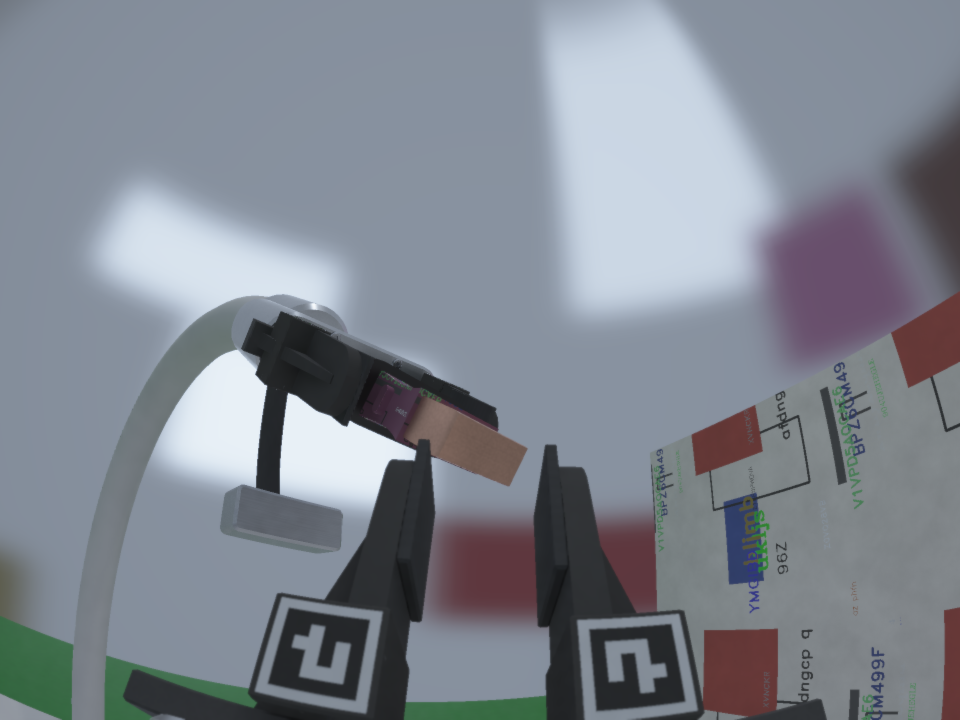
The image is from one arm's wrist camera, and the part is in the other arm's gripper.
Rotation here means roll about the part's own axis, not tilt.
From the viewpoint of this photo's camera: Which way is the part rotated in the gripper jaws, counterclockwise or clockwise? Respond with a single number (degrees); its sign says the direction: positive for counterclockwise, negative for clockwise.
-6
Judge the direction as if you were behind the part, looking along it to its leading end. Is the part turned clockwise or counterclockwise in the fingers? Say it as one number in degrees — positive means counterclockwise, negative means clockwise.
6
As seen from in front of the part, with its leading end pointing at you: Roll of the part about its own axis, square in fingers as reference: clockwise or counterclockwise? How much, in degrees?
clockwise, 6°
